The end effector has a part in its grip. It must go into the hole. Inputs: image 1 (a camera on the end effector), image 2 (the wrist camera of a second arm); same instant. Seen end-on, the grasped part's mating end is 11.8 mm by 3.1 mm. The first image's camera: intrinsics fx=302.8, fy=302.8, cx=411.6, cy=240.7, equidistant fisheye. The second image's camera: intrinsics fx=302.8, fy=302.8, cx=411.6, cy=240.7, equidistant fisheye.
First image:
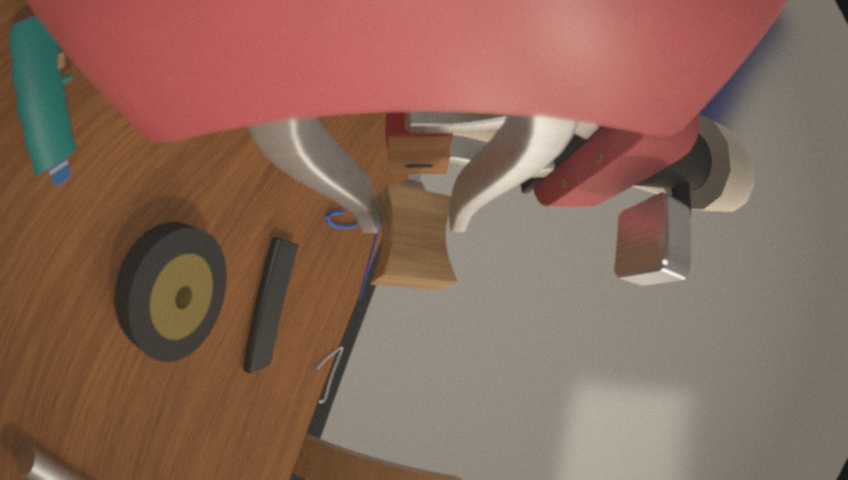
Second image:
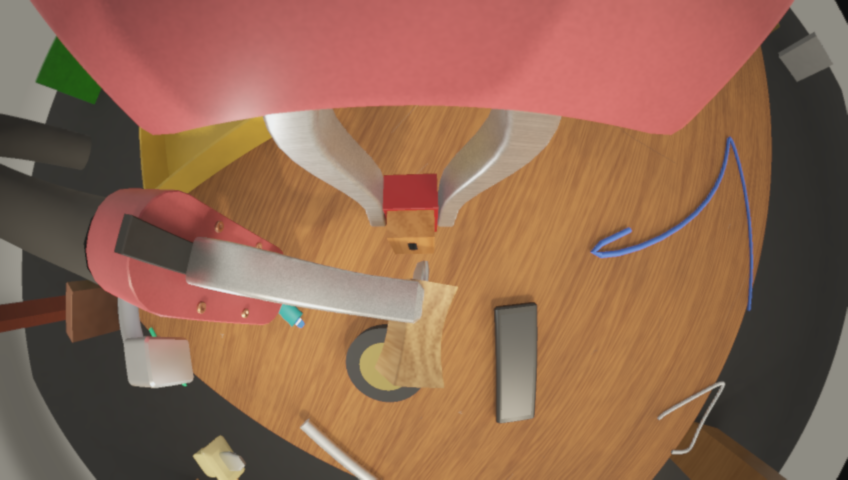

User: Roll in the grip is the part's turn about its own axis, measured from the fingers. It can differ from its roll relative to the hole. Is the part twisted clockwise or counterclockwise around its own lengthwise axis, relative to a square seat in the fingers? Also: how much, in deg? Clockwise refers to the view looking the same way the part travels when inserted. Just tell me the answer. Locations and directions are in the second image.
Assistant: clockwise, 23°

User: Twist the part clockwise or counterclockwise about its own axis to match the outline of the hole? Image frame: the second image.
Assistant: counterclockwise

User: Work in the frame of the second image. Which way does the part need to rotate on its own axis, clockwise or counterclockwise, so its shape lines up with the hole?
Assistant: counterclockwise

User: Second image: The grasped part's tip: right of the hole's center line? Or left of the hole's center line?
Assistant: right

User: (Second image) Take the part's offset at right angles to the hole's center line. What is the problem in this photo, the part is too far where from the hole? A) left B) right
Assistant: B

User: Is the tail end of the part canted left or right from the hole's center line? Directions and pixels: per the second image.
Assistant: left

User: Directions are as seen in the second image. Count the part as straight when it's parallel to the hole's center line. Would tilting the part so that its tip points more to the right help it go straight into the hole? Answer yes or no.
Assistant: no

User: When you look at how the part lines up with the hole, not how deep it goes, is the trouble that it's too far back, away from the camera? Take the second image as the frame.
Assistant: Yes

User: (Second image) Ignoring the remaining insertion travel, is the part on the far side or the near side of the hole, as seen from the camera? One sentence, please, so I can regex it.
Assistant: It is on the far side.

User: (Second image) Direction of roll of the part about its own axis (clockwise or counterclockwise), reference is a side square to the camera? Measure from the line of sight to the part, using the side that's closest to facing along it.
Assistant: clockwise
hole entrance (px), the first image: (419, 165)
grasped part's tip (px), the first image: (413, 181)
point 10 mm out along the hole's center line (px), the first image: (419, 187)
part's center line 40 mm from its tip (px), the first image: (413, 270)
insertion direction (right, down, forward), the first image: [0.00, -0.98, 0.20]
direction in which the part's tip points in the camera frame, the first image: [0.01, -0.94, 0.33]
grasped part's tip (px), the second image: (422, 262)
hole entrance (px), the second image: (412, 246)
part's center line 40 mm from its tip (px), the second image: (408, 364)
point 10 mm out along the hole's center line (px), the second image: (412, 272)
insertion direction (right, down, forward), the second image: [0.00, -0.96, 0.26]
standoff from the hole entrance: 5.7 mm
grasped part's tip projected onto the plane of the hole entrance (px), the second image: (422, 247)
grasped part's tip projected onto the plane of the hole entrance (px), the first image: (413, 169)
